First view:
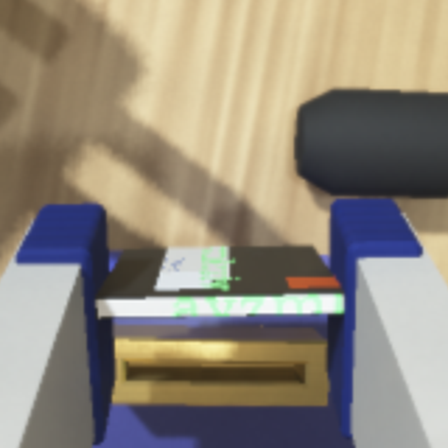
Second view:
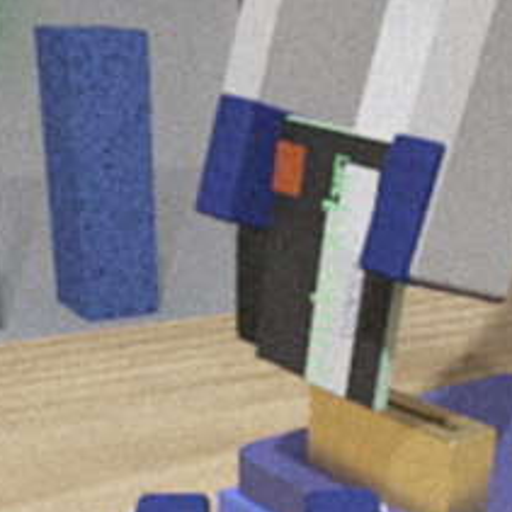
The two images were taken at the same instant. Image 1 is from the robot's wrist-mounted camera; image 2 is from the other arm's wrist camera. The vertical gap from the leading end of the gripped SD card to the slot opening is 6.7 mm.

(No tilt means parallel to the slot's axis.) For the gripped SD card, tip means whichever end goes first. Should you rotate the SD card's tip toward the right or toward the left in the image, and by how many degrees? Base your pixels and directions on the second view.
Toward the right, 5.7°
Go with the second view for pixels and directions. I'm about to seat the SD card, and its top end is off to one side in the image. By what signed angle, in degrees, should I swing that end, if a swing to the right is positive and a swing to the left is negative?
-5.7°
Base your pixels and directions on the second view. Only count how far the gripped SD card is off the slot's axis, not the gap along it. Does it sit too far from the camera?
No.
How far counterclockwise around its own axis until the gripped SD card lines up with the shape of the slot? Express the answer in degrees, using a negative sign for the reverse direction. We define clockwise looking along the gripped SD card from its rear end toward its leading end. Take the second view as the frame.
-2.8
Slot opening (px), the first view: (215, 373)
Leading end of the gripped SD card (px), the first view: (219, 254)
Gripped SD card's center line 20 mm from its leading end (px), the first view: (219, 283)
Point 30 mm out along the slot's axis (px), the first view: (230, 423)
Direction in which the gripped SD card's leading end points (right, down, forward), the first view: [-0.04, -0.18, 0.98]
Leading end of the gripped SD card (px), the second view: (316, 382)
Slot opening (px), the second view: (398, 404)
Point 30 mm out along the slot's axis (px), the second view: (414, 192)
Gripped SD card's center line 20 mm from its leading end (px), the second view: (337, 231)
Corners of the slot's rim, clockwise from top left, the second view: (338, 383), (350, 380), (465, 426), (452, 430)
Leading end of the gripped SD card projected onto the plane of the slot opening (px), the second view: (315, 428)
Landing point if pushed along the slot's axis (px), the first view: (216, 251)
